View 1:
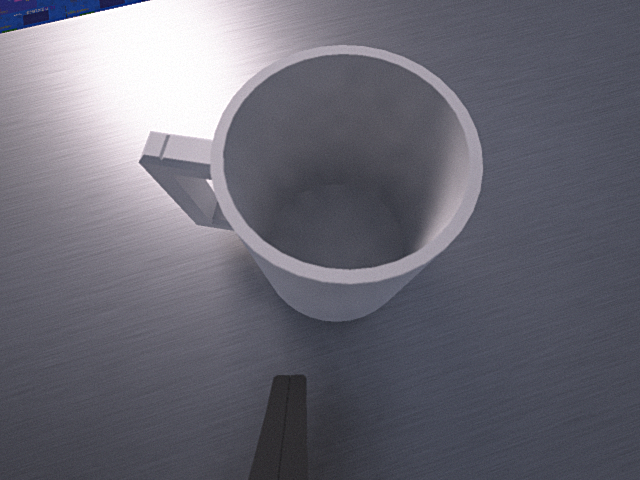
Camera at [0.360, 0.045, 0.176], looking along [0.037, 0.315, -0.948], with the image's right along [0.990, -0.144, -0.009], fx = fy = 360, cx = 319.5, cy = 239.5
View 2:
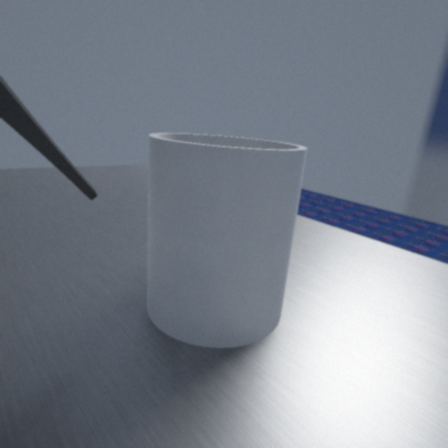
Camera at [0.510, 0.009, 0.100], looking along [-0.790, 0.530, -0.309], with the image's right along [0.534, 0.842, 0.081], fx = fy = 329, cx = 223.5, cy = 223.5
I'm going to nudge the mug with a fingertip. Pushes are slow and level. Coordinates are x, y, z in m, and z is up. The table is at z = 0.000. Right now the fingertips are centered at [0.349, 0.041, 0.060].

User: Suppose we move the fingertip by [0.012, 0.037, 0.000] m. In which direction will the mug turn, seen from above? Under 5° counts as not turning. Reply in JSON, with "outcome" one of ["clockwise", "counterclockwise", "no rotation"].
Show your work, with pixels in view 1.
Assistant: The push goes from [290, 379] to [311, 257].
In view 1, it goes mostly up.
The center of mass is at [323, 216]. Projected to the push's height, it's at [323, 194].
The push's line passes through the center of mass.
Pushing up, through the center of mass, slides it with almost no turn.
Answer: {"outcome": "no rotation"}

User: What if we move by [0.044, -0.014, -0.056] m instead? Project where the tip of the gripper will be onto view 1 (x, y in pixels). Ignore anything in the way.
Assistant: [404, 391]
